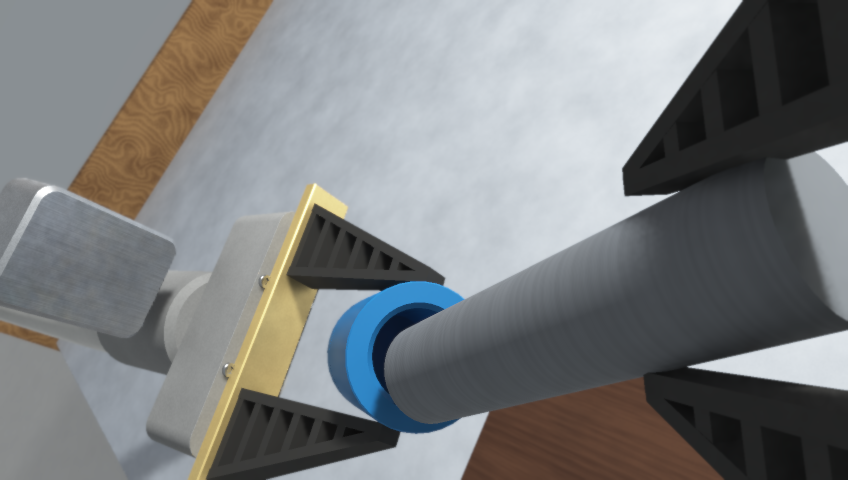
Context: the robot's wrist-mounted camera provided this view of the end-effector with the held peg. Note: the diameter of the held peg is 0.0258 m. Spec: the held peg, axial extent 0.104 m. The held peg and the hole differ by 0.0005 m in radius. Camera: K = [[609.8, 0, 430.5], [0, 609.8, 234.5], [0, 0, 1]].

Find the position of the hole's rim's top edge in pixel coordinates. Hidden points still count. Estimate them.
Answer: x=420, y=307

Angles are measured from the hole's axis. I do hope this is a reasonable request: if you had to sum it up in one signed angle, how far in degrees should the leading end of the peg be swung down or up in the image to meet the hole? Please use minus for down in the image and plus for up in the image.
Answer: +12°

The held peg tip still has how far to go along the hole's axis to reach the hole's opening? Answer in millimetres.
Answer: Can't tell exactly from nearly end-on: roughly 0 to 13 mm. A look from the side would help.

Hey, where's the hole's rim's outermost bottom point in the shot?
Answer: x=420, y=405

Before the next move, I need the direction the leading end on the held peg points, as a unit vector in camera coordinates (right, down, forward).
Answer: [-0.51, 0.36, 0.78]

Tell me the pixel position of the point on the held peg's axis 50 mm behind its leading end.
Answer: x=554, y=327

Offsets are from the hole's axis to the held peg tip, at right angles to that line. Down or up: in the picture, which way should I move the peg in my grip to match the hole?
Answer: up

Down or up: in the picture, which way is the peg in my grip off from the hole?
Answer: down

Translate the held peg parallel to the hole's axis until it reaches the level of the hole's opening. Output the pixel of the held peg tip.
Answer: x=419, y=371

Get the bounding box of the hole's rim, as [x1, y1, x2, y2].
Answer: [373, 307, 465, 405]

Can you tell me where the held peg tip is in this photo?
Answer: x=428, y=372

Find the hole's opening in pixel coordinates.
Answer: x=420, y=355
